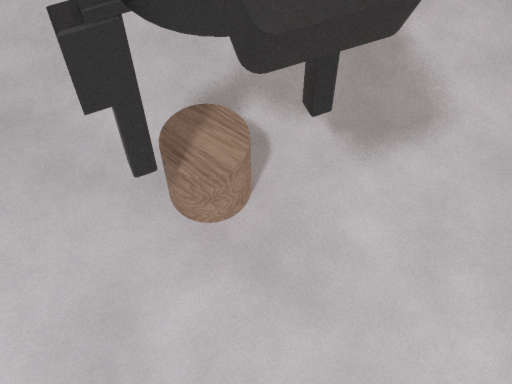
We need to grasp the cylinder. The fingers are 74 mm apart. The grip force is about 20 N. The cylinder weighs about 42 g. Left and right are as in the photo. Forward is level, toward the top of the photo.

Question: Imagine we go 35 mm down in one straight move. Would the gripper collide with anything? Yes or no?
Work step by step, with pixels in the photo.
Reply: Path of the gripper's tip: [232, 135] to [234, 179]
Height above the table: 65 mm to 30 mm
Nothing is in the way.
Answer: No
